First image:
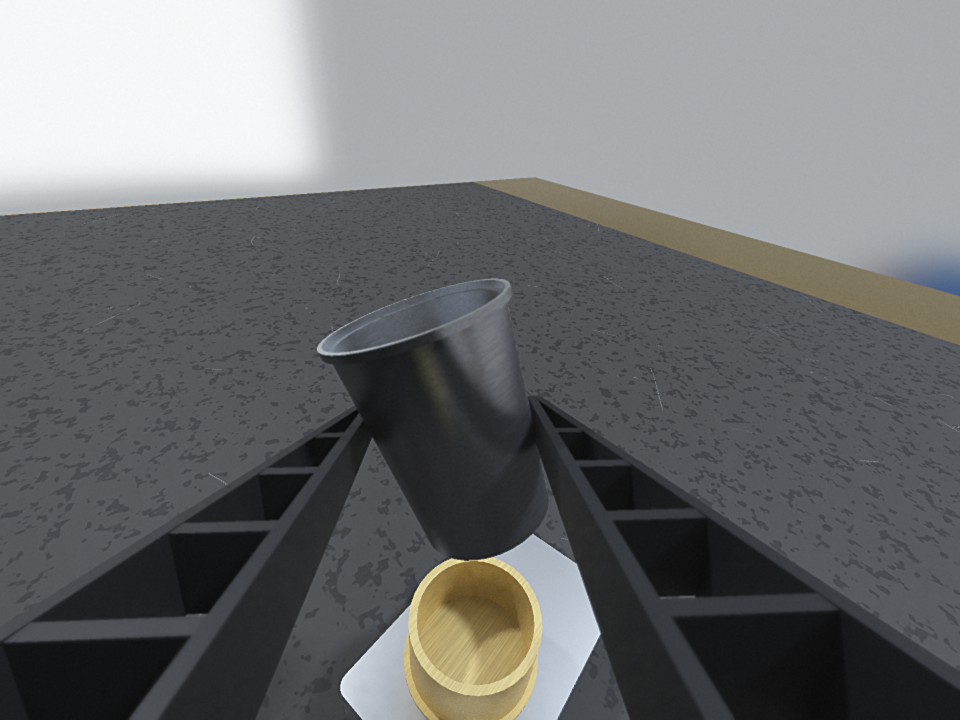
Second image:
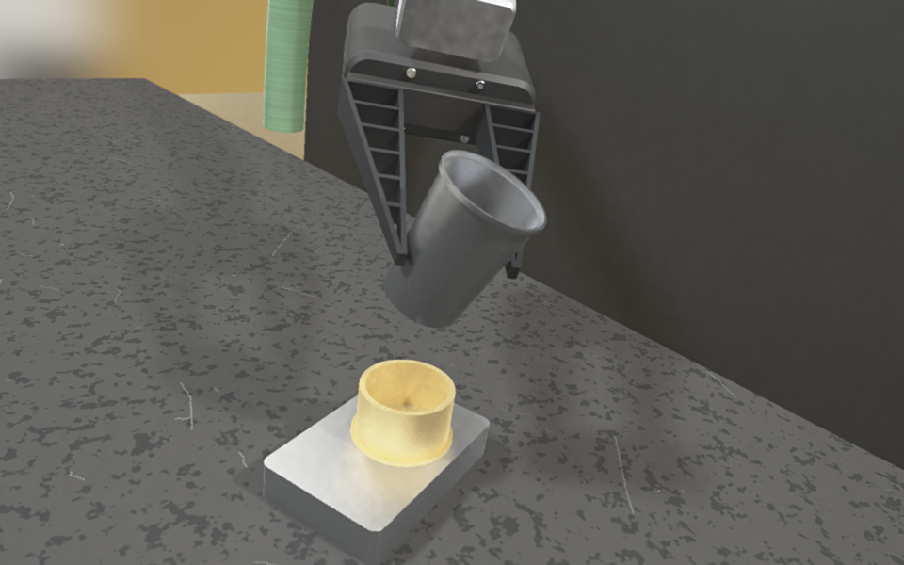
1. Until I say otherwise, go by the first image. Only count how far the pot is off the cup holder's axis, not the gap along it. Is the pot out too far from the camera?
Yes

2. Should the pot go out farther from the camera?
No

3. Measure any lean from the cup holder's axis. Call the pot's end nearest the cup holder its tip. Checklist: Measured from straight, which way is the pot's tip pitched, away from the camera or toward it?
The tip is pitched 10° toward the camera.

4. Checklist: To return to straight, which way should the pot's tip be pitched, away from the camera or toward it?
The tip should be pitched 10° away from the camera.

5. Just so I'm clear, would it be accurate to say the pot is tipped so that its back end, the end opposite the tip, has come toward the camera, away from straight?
No

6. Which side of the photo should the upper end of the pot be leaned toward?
The right.

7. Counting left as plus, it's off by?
0.8 mm

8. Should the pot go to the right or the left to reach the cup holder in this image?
The right

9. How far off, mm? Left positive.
0.8 mm
